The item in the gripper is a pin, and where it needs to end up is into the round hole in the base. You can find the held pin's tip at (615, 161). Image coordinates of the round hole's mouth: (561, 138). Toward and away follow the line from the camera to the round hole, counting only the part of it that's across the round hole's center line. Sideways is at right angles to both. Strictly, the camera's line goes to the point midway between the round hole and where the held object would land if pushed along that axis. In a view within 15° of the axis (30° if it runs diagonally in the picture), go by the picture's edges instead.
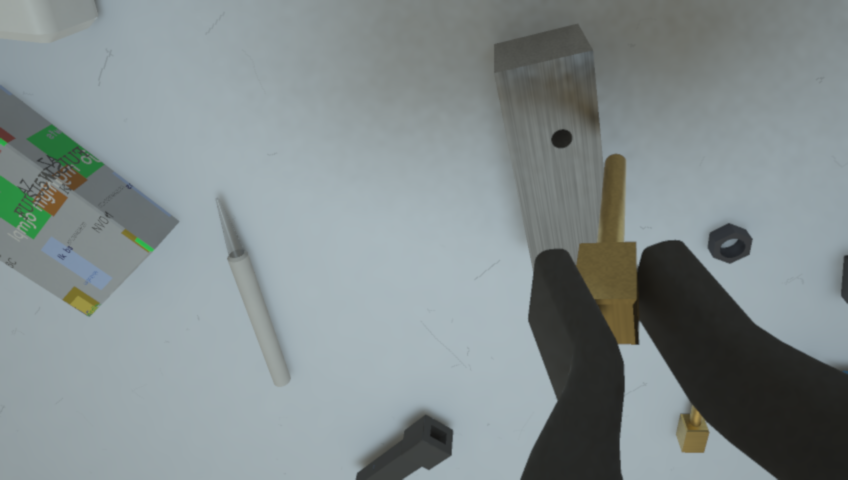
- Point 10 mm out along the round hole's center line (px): (567, 159)
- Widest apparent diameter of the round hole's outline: 22 px
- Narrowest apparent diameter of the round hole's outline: 19 px
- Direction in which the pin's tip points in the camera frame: [0.31, -0.56, 0.77]
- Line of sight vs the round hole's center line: 25°
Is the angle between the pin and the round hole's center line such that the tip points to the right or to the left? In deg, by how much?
11° right
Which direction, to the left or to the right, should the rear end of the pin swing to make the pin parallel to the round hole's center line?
Right
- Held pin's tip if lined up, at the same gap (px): (567, 162)
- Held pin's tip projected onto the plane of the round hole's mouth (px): (605, 138)
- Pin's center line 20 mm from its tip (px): (612, 214)
